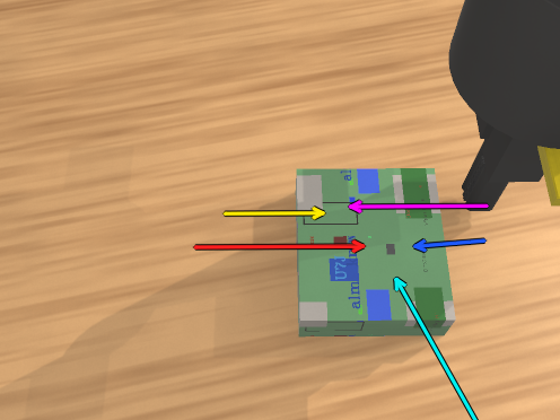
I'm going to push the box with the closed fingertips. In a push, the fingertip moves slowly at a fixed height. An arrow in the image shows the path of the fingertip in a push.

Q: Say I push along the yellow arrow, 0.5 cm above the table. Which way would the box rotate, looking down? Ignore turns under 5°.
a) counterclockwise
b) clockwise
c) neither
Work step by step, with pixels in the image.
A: The push goes from (225, 213) to (322, 213).
In the image, it goes mostly right.
The center of mass is at (368, 250). Projected to the push's height, it's at (366, 256).
The push's line passes above the center of mass.
Pushing right, above the center of mass, turns it clockwise.
Answer: b
